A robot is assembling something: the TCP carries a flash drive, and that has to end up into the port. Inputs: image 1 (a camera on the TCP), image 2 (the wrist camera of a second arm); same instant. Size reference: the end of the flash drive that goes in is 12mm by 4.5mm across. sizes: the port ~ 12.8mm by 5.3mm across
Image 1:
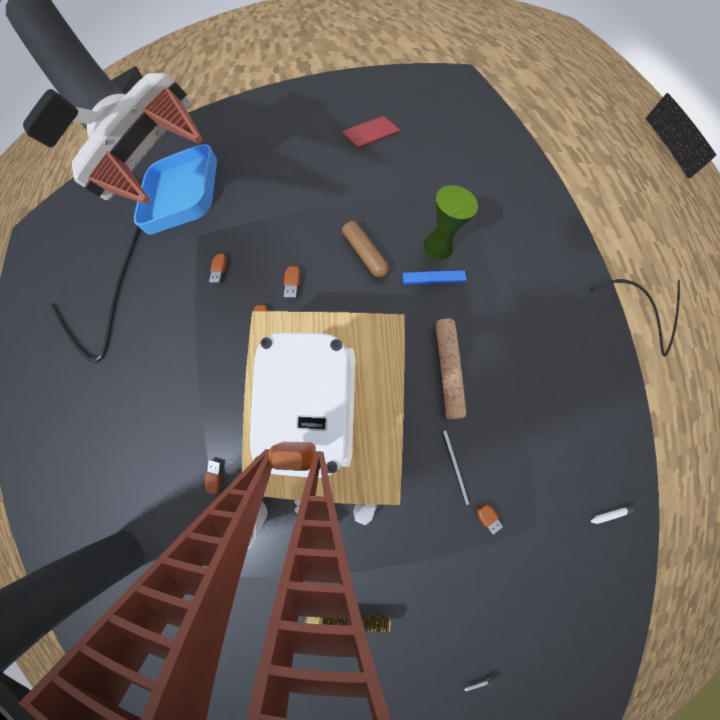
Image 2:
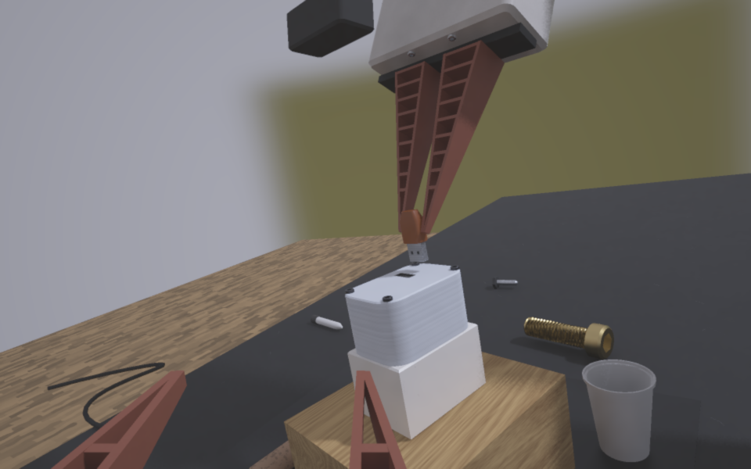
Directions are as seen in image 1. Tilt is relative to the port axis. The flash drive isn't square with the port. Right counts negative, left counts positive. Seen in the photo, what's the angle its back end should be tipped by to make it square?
3°
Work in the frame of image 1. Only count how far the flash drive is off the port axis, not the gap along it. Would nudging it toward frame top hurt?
No
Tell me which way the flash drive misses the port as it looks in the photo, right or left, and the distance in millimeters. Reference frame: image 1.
Left, 3.2 millimeters
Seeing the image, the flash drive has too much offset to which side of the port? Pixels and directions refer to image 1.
The left
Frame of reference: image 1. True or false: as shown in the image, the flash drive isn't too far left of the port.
False
